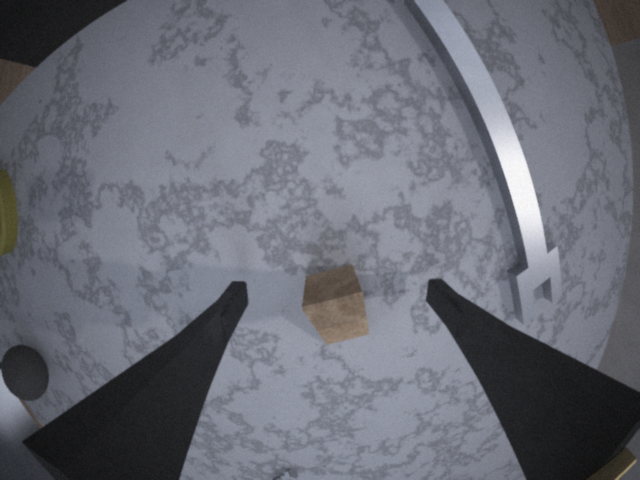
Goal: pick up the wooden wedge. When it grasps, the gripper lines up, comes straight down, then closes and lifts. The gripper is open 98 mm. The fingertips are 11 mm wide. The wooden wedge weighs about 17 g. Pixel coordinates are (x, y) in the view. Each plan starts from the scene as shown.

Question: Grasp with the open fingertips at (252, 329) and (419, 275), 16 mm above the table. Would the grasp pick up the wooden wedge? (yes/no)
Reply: yes

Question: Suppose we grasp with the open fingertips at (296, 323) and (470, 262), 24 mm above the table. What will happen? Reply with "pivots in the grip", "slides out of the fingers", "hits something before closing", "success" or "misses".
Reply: success

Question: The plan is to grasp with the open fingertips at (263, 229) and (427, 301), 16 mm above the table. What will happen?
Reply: It slips out as the fingers close.

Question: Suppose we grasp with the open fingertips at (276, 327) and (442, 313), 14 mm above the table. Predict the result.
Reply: It's held firmly, and lifts cleanly.

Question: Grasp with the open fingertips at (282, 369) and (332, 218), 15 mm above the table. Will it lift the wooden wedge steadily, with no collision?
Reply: No.

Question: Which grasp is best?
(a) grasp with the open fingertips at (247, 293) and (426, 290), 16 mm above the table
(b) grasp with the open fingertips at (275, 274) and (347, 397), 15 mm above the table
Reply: (a)

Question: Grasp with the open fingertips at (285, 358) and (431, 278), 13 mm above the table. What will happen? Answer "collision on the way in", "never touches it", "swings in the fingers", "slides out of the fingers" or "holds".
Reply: holds
